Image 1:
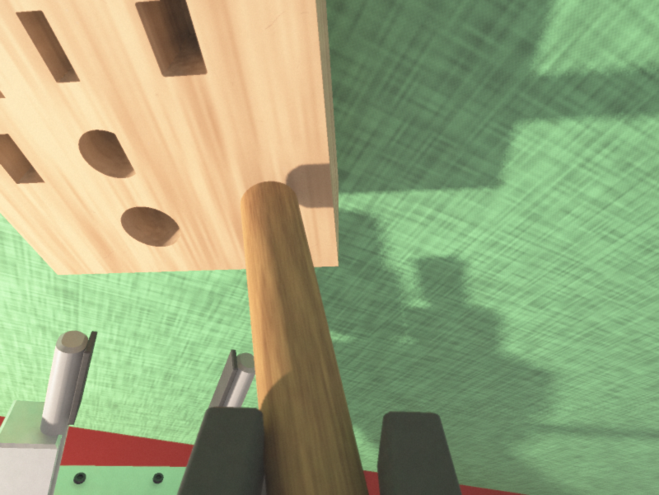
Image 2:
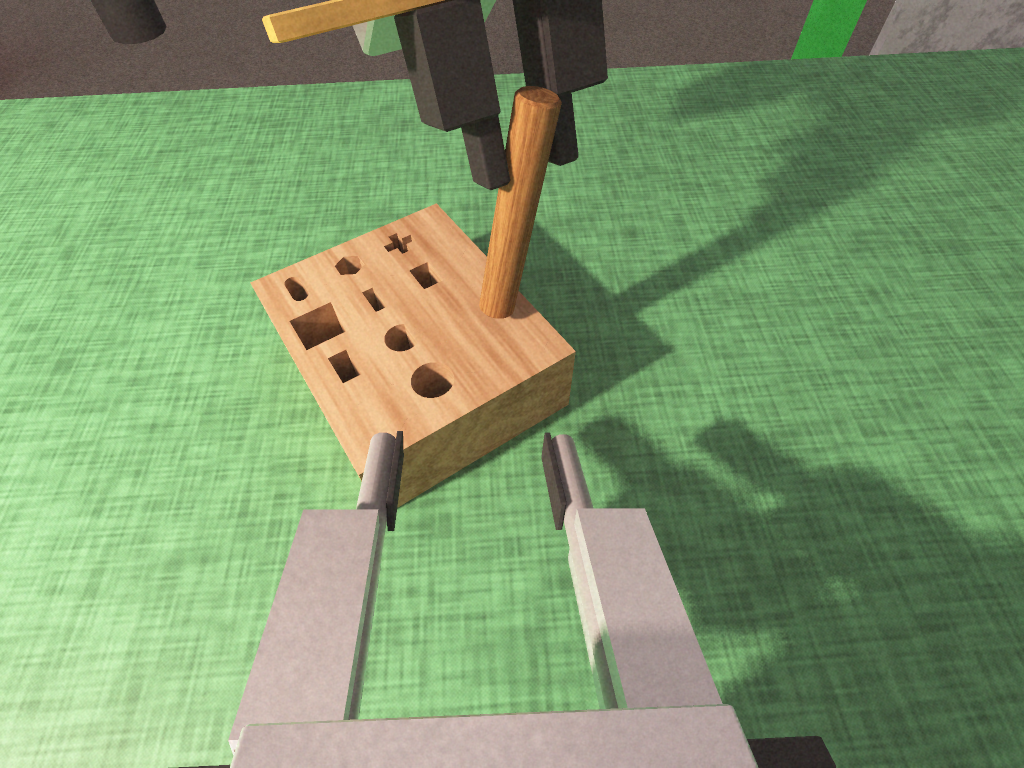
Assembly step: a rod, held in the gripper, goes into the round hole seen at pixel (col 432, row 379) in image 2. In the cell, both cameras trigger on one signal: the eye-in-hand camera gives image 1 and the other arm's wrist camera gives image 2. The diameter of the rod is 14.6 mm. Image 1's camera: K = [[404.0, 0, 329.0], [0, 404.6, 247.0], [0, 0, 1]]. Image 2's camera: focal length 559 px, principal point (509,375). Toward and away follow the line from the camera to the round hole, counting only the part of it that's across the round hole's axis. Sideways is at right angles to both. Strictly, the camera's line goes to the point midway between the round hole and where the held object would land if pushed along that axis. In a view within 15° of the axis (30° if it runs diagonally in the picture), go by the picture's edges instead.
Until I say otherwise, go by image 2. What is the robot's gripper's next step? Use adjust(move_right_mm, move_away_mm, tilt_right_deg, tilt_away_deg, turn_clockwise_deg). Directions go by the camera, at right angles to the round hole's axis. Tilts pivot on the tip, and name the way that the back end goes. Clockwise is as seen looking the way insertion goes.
adjust(-29.0, -28.1, -11, -6, 0)
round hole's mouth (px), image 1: (151,227)
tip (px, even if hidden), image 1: (268,201)
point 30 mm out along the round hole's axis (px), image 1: (113,314)
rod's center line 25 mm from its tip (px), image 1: (281,275)
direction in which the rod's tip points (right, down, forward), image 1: [-0.21, -0.71, 0.67]
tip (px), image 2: (496,308)
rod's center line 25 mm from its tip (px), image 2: (506,259)
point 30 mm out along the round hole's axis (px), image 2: (421,330)
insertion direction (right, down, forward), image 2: [0.02, 0.57, 0.82]
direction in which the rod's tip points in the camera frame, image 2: [-0.17, 0.67, 0.72]
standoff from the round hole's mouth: 5.2 mm
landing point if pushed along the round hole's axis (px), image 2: (496,316)
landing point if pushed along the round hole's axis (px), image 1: (271,188)
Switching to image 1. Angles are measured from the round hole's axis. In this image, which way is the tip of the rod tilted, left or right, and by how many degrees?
Left, 11 degrees
